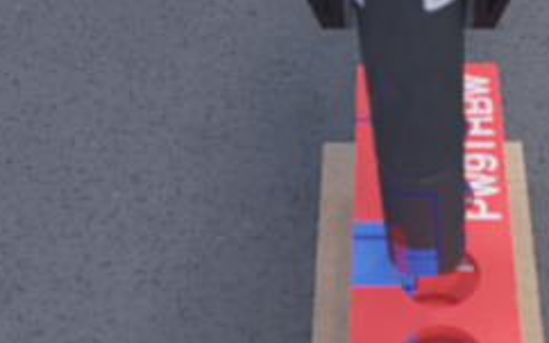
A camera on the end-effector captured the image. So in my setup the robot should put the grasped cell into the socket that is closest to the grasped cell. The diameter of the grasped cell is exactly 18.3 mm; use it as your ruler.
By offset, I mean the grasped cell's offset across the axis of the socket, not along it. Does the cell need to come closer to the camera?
Yes.
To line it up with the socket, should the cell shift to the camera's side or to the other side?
the camera's side
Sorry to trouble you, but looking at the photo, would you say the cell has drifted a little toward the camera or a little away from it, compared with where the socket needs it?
away
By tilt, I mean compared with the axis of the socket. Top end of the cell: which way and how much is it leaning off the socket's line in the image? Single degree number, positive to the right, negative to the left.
-5°
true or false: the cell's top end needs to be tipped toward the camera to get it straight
true
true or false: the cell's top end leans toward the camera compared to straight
false
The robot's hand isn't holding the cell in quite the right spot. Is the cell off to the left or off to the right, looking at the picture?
It's off to the left.
